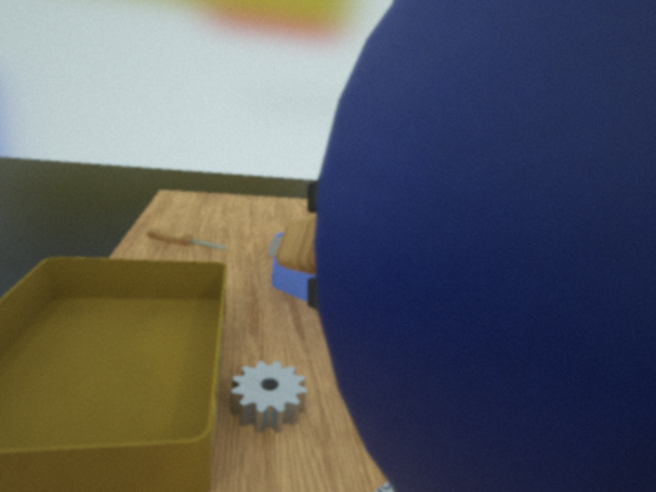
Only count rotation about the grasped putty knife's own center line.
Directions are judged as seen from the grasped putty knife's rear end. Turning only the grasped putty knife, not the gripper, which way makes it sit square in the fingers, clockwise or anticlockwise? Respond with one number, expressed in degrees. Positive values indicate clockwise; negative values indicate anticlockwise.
-19.7

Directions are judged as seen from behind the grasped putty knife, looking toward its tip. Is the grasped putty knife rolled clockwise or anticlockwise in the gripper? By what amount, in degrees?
clockwise, 19.7°

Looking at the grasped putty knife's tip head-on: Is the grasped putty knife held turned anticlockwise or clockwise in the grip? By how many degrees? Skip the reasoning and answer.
anticlockwise, 19.7°
